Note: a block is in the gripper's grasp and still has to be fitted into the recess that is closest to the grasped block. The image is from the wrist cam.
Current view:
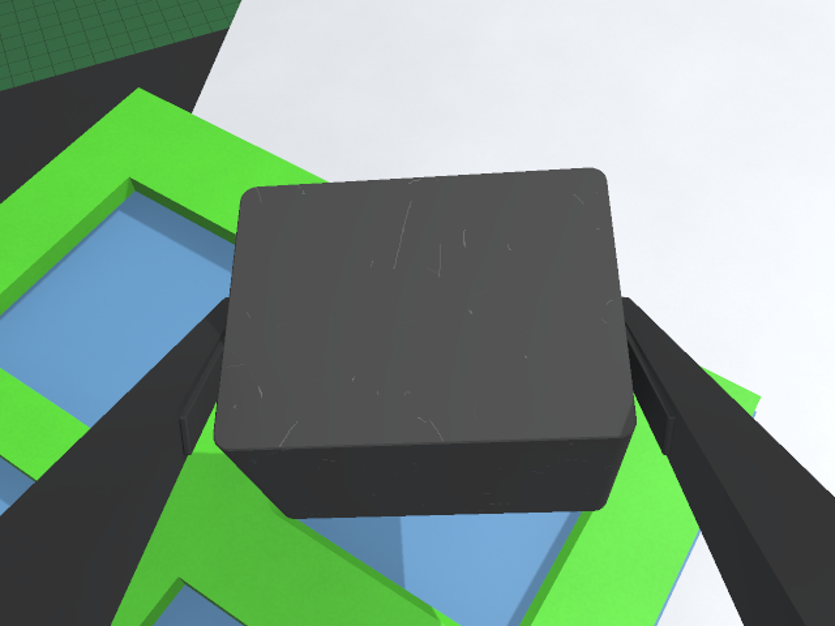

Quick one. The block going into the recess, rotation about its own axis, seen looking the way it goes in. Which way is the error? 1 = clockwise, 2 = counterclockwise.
2
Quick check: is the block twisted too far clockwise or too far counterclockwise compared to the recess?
counterclockwise
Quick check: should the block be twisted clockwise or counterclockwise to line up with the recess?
clockwise
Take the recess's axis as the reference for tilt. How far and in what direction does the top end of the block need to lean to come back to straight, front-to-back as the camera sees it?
6° away from the camera
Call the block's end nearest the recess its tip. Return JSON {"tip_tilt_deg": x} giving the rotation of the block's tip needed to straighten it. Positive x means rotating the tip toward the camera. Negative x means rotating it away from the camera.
{"tip_tilt_deg": 6}
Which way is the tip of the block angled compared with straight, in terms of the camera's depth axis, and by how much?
Away from the camera, 6°
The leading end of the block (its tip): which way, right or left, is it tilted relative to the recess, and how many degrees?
Right, 5°
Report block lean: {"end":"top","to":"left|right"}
{"end":"top","to":"left"}
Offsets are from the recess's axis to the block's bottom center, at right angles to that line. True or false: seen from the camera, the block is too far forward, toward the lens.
False
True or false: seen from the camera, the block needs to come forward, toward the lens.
True
